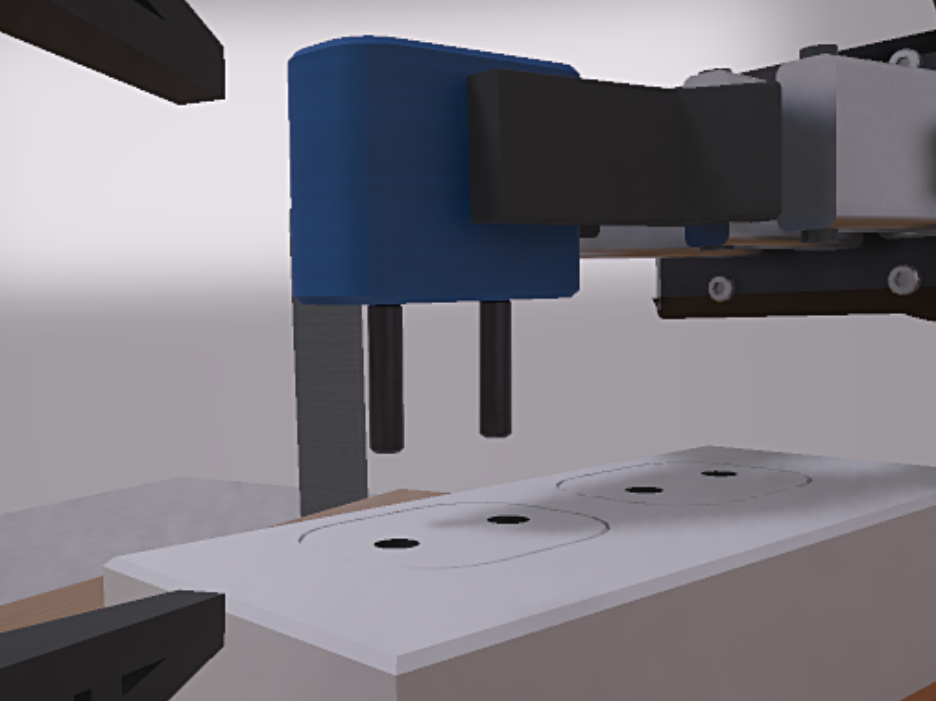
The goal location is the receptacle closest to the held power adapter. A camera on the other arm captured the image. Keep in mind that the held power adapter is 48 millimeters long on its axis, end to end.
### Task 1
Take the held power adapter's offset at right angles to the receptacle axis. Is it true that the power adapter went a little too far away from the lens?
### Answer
Yes
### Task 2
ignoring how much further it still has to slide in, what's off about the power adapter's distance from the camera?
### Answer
it's too far
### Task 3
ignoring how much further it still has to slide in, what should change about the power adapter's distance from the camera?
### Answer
make it closer
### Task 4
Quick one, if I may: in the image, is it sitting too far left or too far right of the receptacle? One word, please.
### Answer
left
